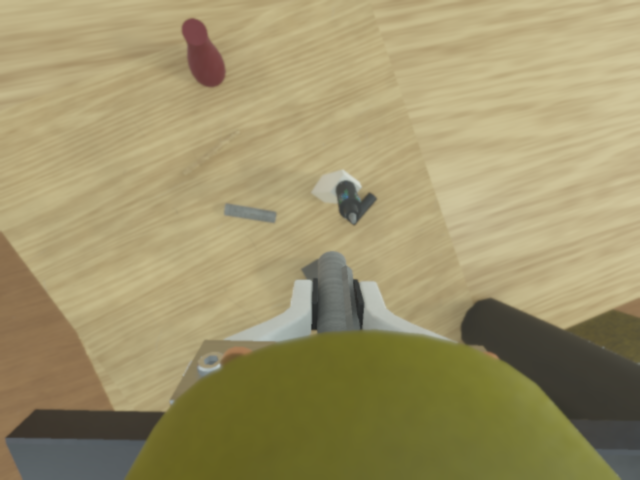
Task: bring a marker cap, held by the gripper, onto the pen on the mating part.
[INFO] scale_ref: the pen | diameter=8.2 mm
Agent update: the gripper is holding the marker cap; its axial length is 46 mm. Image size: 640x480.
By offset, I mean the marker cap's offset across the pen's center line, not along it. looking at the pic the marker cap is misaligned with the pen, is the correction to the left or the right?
to the right

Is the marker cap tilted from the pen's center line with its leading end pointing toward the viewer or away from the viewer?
toward

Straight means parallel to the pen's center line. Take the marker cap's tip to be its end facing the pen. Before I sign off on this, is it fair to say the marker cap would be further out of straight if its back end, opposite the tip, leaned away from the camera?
Yes

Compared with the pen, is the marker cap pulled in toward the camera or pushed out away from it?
Pulled in

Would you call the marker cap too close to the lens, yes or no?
Yes

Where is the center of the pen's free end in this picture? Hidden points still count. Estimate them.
(353, 221)

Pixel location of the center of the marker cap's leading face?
(331, 261)

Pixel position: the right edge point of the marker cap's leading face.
(345, 259)

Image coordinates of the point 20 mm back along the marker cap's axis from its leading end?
(333, 298)

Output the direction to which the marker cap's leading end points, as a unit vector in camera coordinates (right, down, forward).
[0.00, -0.56, 0.83]

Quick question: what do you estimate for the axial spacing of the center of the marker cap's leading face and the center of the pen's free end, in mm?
44.0

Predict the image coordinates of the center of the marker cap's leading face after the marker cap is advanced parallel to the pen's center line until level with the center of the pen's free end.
(329, 219)
